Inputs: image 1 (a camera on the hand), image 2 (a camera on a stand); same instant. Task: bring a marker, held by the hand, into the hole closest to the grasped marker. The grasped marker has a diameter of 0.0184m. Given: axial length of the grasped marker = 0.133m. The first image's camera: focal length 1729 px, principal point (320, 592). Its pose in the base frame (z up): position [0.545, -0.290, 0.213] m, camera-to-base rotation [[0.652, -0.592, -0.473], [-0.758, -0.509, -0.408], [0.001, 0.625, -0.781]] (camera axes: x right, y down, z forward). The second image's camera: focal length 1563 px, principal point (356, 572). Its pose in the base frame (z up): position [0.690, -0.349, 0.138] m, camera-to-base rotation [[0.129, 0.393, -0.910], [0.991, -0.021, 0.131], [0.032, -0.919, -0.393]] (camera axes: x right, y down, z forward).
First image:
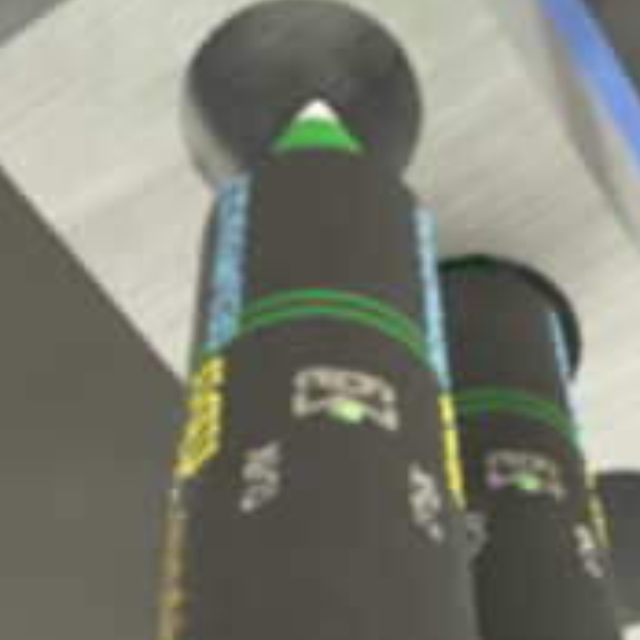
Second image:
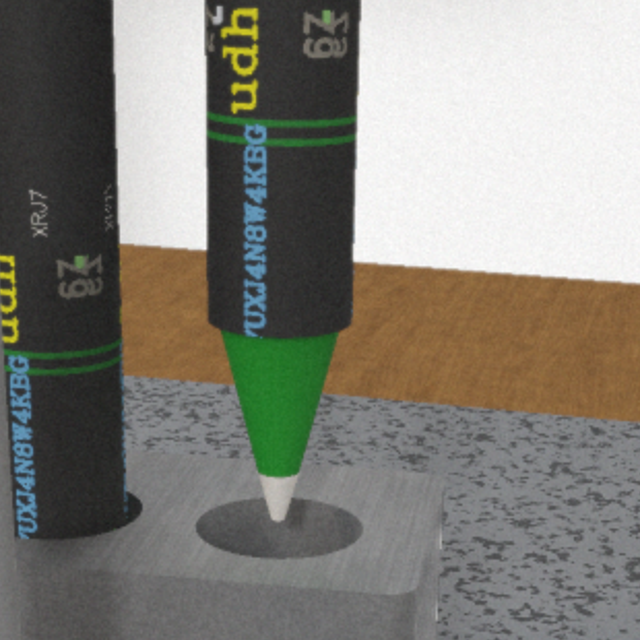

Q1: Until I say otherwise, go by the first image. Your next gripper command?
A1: It's lined up and straight, so slide it straight in.

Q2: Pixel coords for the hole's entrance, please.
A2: (300, 116)

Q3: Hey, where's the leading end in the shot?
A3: (316, 113)

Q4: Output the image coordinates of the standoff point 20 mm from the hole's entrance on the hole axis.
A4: (299, 213)

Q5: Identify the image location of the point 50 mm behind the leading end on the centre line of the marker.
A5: (317, 410)

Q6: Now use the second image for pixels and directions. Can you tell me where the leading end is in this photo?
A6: (278, 518)

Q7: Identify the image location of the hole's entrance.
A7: (279, 526)

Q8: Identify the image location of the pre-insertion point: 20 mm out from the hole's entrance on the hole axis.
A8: (281, 384)

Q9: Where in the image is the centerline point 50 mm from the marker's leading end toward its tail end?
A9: (281, 134)

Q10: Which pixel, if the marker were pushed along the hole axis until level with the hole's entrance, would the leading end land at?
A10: (277, 531)

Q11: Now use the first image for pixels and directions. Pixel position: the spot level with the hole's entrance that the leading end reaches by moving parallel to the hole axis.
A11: (316, 104)
